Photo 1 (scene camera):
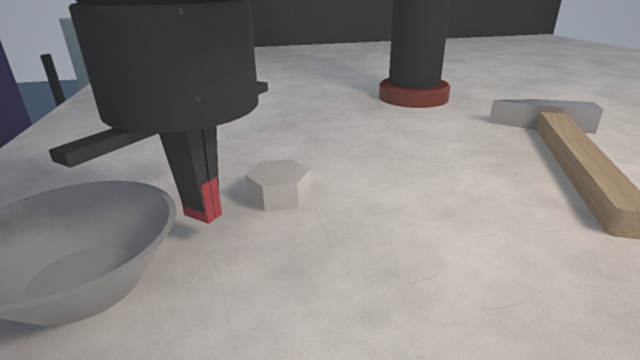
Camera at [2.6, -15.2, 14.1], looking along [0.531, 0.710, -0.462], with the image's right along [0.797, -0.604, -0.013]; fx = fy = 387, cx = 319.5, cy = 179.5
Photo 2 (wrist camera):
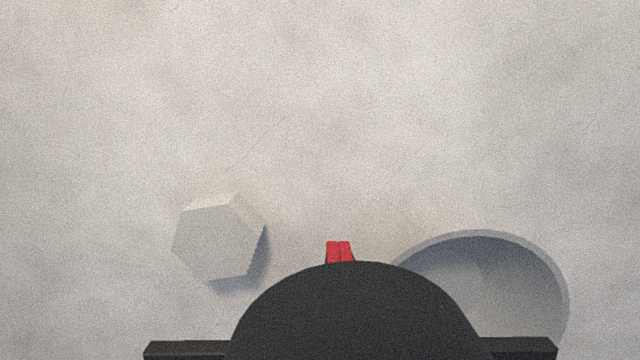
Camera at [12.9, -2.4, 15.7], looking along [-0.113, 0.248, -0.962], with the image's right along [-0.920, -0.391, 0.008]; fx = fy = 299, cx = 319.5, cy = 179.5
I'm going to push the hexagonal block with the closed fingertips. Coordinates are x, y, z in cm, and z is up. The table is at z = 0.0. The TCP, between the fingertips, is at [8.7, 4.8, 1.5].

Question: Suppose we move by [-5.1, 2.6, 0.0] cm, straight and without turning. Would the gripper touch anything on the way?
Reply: Yes

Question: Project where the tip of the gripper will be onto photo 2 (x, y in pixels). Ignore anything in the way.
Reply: [401, 325]

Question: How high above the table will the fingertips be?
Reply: 1.5 cm

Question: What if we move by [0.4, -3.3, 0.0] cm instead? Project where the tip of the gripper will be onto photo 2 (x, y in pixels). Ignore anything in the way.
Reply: [357, 201]

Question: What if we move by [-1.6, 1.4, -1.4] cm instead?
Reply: [351, 273]

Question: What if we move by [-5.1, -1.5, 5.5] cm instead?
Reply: [493, 352]
